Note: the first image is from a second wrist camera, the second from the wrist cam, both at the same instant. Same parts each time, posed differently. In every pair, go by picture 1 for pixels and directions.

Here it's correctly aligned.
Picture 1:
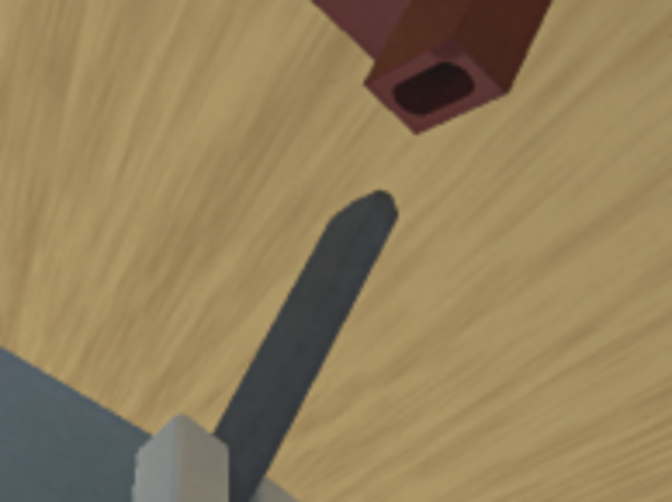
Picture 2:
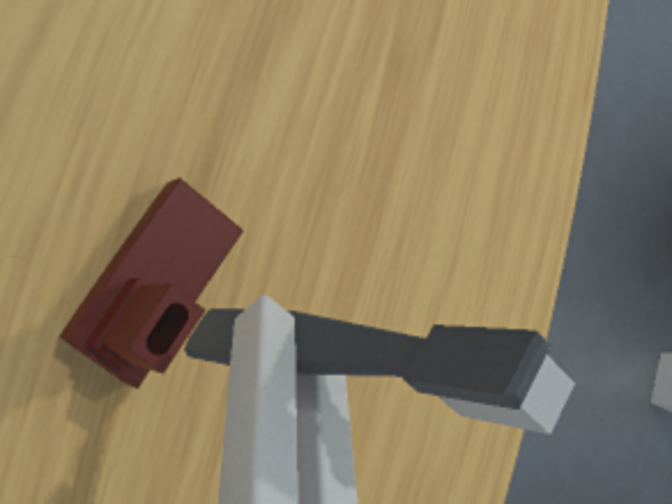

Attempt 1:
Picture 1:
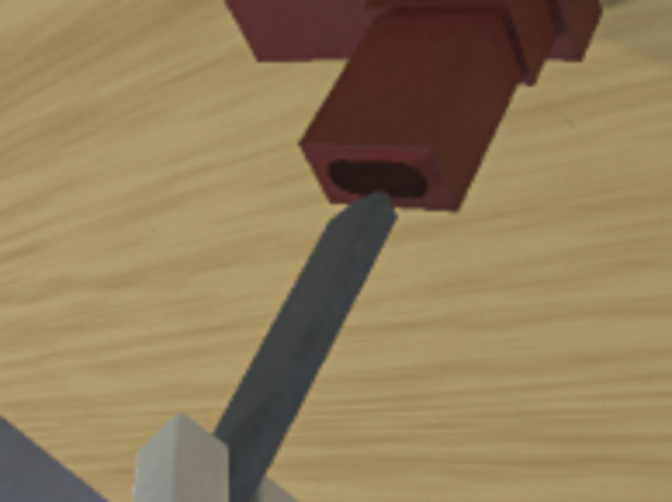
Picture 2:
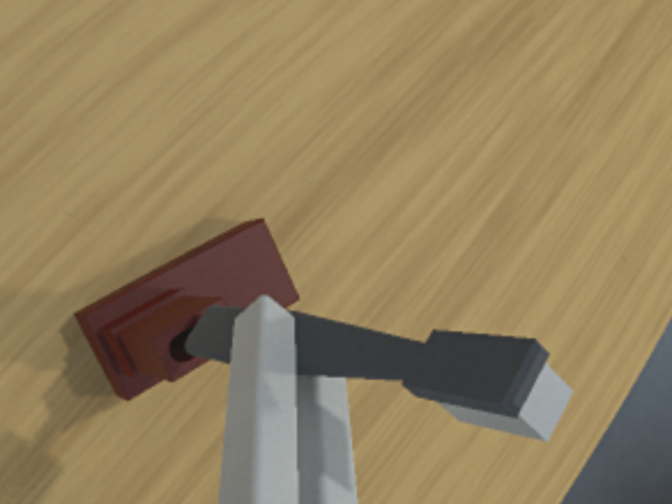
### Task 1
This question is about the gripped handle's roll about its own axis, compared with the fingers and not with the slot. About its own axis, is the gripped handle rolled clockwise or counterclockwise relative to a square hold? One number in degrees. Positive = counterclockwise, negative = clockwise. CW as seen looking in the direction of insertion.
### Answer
0
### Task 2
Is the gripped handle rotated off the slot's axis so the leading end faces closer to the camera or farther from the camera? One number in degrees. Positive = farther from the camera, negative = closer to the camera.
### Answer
0
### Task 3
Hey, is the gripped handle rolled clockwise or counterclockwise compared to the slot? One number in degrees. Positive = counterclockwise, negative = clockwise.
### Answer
+27
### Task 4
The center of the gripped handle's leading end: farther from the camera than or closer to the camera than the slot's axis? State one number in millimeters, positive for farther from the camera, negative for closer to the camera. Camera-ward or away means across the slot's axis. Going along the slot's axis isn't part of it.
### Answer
+2.9
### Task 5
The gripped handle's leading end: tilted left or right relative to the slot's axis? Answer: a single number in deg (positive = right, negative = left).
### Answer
0
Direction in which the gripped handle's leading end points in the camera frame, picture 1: [0.44, -0.83, 0.35]

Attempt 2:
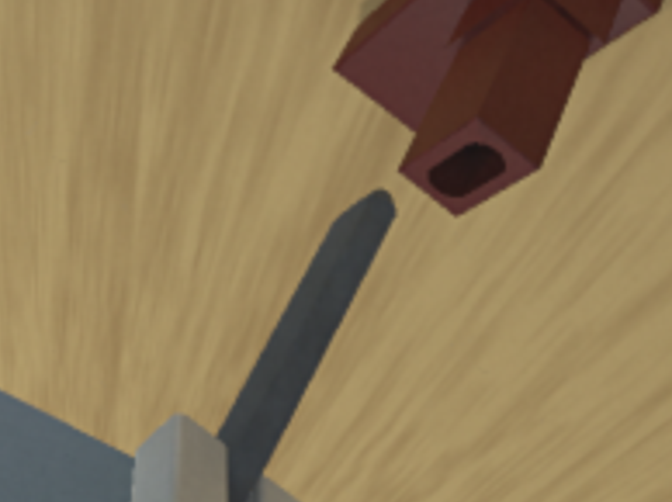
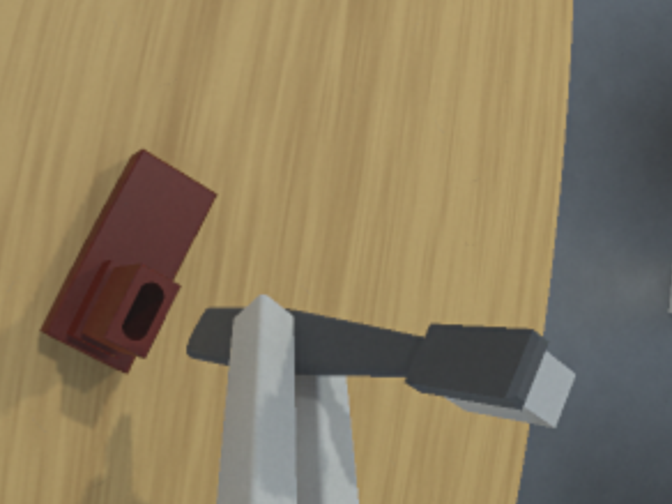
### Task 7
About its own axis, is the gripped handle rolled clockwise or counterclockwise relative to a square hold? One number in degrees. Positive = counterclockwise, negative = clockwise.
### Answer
+7
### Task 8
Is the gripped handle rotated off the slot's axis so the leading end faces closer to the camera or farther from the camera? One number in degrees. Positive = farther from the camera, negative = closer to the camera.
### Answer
0
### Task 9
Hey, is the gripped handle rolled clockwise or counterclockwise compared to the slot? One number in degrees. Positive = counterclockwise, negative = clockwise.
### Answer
-1
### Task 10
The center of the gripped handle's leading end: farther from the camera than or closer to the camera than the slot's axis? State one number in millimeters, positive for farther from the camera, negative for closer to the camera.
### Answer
-4.2
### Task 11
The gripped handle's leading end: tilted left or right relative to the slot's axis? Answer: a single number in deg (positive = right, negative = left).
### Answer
+1
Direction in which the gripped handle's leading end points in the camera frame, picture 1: [0.44, -0.83, 0.34]

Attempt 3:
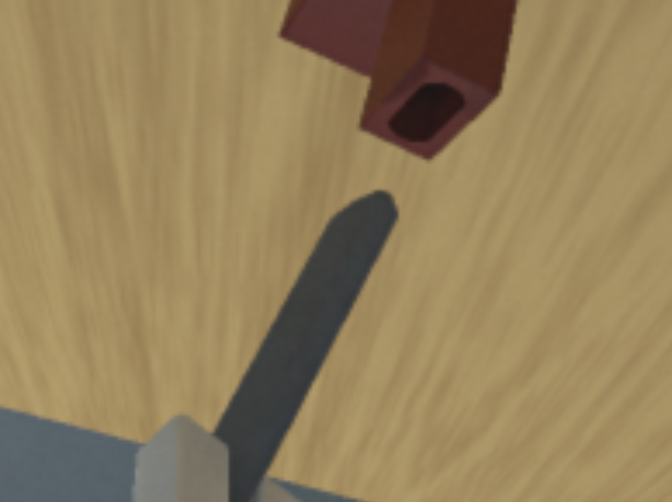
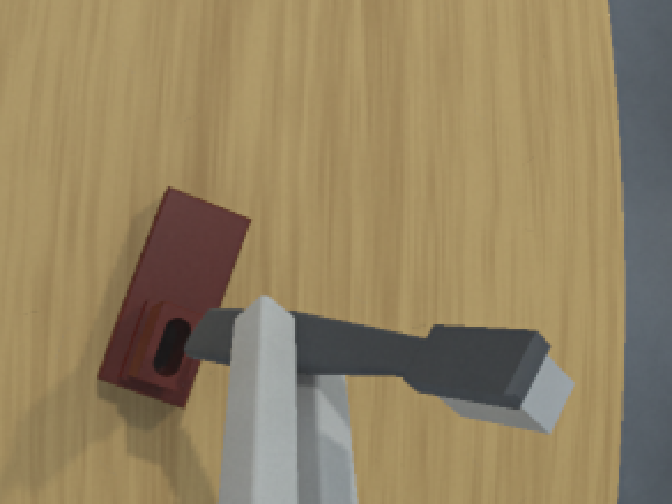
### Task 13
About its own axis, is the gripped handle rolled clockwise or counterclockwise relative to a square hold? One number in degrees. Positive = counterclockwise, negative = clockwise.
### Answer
0
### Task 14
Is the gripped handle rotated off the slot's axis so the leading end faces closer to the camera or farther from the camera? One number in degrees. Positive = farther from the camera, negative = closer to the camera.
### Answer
+4
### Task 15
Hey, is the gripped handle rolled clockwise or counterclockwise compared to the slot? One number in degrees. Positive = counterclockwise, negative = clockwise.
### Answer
-15
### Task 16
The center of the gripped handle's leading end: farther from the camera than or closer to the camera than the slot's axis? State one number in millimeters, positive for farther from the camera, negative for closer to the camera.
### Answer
+4.3
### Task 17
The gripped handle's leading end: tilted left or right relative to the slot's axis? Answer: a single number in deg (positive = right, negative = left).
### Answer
+11
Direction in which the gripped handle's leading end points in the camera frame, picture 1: [0.44, -0.83, 0.34]

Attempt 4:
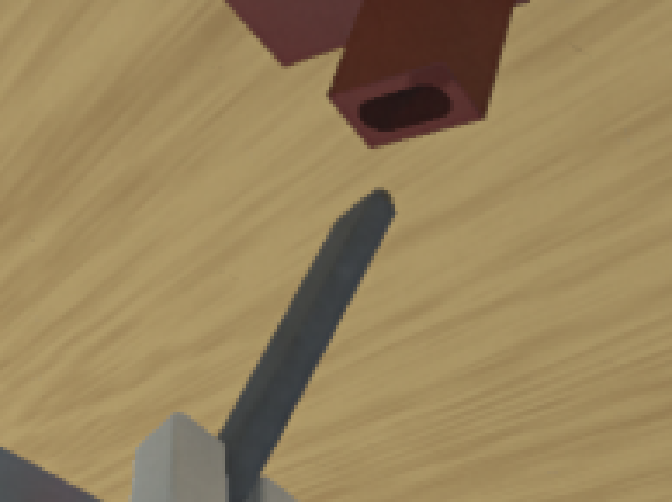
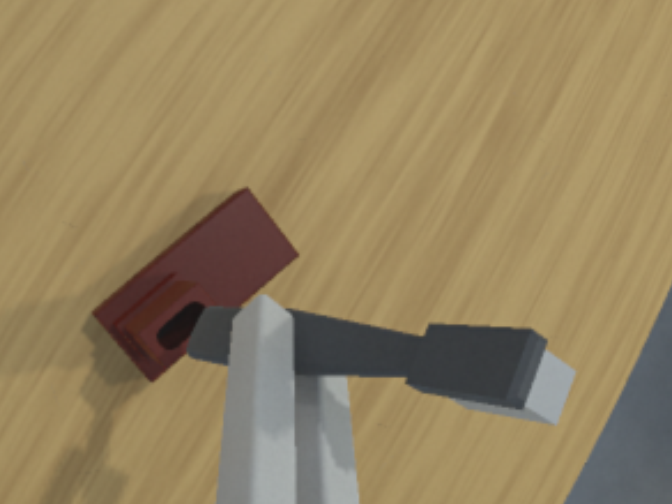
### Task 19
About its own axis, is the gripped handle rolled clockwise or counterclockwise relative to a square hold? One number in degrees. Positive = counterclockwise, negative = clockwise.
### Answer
+9
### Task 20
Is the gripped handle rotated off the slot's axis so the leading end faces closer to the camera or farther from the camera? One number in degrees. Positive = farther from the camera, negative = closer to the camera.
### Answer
-3
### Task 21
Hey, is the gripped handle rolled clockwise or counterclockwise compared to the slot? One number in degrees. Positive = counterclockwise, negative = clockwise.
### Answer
+23
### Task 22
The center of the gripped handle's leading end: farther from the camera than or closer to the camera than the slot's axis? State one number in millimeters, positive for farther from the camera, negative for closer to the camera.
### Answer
-0.3
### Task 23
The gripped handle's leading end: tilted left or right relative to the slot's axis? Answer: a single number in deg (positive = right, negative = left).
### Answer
+8
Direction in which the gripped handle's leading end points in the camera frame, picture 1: [0.44, -0.83, 0.34]

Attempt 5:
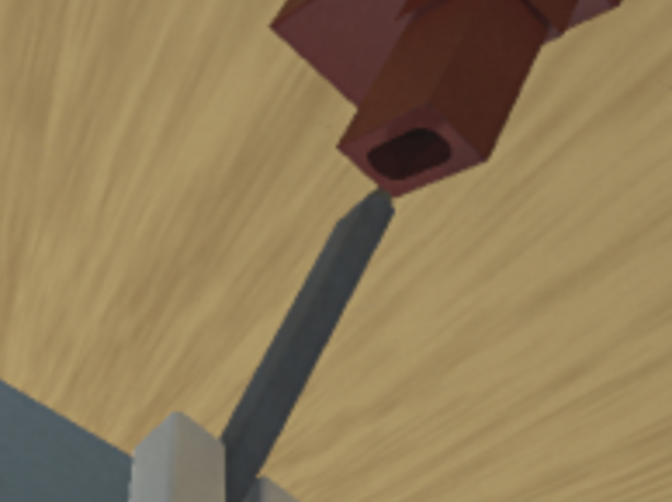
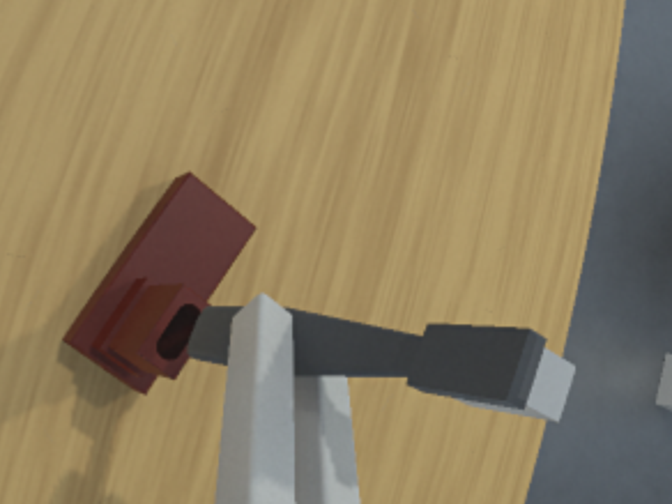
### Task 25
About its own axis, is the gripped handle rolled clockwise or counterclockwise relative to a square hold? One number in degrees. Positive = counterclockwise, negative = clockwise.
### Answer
+12
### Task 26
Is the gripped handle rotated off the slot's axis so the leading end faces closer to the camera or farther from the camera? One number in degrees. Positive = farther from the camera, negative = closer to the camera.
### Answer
0
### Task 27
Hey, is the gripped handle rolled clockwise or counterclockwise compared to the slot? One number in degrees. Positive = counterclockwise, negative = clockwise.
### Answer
+12
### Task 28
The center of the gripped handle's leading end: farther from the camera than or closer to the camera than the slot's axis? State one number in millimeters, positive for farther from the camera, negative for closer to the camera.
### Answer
+0.7
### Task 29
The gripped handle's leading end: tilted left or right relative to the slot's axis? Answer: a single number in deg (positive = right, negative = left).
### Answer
0
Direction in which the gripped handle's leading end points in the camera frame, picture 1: [0.44, -0.83, 0.34]
